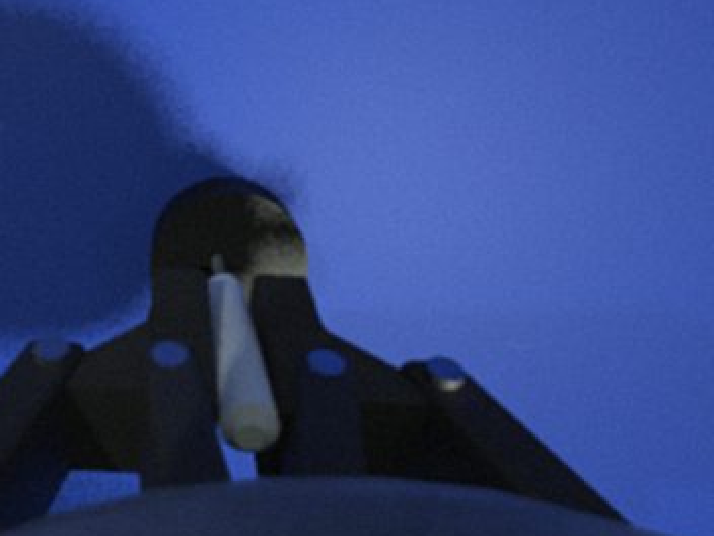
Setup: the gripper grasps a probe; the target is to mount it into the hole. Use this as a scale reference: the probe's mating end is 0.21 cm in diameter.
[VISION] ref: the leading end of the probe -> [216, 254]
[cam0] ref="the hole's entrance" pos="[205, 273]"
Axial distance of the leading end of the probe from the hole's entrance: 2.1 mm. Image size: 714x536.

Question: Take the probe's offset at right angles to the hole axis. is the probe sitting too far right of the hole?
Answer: yes
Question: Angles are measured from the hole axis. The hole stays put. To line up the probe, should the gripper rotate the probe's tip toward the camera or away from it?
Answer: Rotate the tip 1.6° toward the camera.
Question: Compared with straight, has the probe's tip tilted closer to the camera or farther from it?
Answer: Farther from the camera.
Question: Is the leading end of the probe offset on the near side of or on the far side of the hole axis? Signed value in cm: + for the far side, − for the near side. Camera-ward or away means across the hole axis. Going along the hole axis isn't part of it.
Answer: -0.49
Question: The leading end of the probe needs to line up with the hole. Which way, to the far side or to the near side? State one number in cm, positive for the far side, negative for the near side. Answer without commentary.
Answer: 0.49
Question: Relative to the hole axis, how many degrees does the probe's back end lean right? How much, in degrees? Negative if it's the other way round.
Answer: -0.5
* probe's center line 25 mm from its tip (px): [225, 303]
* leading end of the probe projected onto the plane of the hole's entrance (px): [215, 250]
